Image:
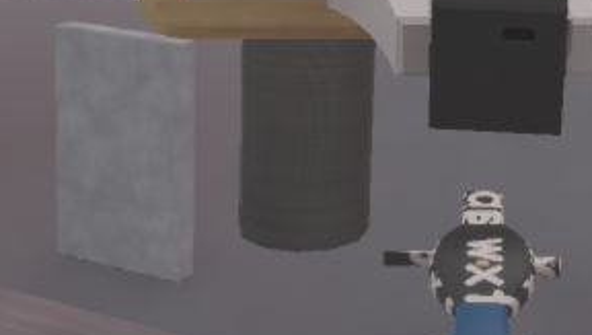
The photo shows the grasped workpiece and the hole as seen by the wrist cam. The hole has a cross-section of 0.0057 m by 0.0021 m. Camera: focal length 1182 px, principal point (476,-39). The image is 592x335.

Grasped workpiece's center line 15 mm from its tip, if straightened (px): (476,258)
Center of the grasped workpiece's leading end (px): (483,196)
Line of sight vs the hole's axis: 20.4°
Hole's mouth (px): (518,34)

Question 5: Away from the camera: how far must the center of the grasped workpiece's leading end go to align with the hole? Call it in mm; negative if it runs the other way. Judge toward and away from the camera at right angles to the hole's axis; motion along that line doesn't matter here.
-3.6

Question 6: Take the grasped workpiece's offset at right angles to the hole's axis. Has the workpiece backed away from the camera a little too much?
Yes
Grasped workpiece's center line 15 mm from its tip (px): (482,260)
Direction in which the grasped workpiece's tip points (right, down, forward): [0.01, -0.31, 0.95]

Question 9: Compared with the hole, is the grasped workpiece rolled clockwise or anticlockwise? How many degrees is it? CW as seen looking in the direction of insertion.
1.2° anticlockwise
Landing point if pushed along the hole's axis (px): (499,53)
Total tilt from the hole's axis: 2.9°
